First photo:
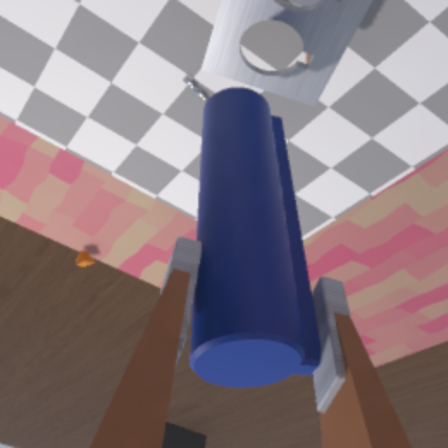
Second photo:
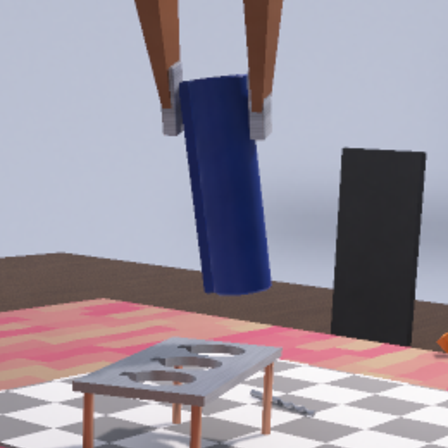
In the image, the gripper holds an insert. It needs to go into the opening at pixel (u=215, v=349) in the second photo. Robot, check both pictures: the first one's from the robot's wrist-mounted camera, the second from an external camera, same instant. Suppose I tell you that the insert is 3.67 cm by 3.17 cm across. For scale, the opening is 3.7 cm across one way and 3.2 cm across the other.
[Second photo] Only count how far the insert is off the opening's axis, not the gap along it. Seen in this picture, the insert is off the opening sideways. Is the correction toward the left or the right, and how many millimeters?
Toward the left, 13.5 mm
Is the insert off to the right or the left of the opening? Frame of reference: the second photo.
It's off to the right.
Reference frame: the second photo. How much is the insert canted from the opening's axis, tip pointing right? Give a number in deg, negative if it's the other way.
9
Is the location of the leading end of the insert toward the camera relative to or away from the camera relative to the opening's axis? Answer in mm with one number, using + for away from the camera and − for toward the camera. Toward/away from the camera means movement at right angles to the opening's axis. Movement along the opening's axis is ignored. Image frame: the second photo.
17.4
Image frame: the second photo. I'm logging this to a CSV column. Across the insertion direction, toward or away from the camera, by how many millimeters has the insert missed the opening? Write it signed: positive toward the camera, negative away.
-17.4
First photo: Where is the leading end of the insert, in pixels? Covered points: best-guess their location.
(236, 113)
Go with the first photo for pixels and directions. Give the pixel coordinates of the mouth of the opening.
(271, 49)
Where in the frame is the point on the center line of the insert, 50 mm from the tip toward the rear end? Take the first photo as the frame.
(240, 193)
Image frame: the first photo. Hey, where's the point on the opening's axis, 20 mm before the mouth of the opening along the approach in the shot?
(268, 71)
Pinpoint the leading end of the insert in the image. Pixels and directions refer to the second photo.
(243, 290)
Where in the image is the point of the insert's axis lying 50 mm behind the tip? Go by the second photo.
(232, 197)
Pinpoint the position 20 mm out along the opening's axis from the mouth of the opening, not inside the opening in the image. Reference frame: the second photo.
(217, 312)
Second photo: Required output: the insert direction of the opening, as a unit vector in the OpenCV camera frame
[-0.05, 0.97, 0.24]
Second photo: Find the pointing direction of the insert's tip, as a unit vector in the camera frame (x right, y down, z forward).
[0.11, 0.96, 0.27]
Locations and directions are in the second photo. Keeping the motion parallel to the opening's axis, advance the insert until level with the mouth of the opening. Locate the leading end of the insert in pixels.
(240, 344)
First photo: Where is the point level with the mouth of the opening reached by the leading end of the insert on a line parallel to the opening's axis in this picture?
(244, 76)
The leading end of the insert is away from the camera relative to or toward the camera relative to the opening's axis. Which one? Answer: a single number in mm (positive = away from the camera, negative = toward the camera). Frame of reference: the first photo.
19.1
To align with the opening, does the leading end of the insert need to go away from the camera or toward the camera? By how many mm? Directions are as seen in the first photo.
toward, 19.1 mm
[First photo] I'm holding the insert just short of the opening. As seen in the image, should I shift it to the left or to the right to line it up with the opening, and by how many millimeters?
To the right, 10.9 mm
